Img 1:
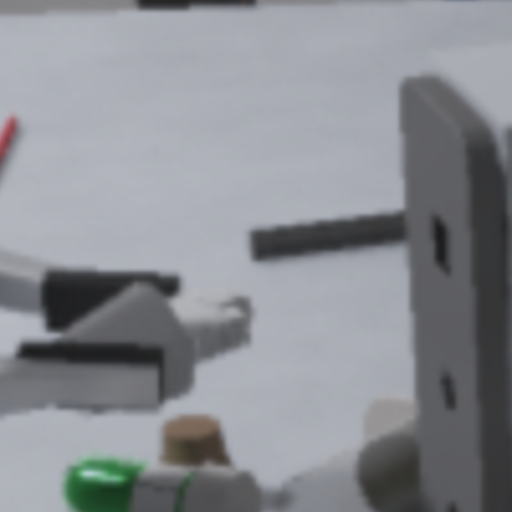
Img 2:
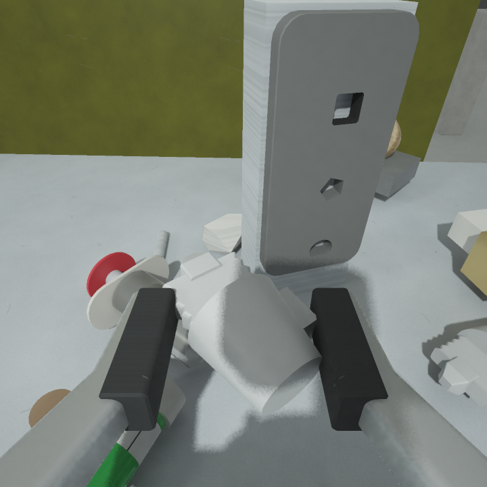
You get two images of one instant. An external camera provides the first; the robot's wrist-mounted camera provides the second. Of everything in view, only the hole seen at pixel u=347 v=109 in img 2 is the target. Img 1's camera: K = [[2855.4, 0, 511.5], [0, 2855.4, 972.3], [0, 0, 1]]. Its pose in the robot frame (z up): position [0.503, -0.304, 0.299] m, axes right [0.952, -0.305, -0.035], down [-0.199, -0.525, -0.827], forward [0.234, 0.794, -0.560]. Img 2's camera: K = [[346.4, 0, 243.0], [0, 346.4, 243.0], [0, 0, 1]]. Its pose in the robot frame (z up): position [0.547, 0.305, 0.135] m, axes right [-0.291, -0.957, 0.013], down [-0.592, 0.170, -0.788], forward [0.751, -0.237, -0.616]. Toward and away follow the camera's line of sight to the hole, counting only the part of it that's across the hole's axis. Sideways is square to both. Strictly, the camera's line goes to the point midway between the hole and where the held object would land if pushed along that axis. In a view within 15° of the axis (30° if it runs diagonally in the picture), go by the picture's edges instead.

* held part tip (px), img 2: (188, 260)
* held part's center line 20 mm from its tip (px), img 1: (172, 336)
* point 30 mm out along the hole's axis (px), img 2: (403, 141)
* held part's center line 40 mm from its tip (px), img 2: (275, 364)
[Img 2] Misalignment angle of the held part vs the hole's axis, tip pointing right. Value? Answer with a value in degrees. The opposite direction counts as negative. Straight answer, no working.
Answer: -12.1
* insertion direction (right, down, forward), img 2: [-0.29, -0.59, 0.75]
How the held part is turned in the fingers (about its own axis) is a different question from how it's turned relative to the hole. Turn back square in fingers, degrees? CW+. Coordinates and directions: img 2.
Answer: -4.0°
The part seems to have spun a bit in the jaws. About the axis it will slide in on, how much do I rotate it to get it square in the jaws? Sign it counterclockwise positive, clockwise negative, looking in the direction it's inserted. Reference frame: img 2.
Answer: 4.0°
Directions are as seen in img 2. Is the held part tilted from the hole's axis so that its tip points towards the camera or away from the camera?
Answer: towards
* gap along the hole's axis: 28.0 mm
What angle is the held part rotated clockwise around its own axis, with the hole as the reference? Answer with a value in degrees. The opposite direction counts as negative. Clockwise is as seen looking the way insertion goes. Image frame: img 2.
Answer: 0.0
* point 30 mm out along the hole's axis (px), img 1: (296, 265)
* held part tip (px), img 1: (247, 305)
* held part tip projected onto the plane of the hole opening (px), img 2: (175, 211)
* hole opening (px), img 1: (441, 244)
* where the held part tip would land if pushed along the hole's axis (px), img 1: (368, 287)
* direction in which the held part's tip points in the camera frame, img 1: [0.79, -0.44, 0.43]
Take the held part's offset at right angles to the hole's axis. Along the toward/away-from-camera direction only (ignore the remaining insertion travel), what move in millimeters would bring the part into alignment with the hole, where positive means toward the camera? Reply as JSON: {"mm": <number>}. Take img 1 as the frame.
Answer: {"mm": 69.6}
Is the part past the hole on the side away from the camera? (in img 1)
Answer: Yes
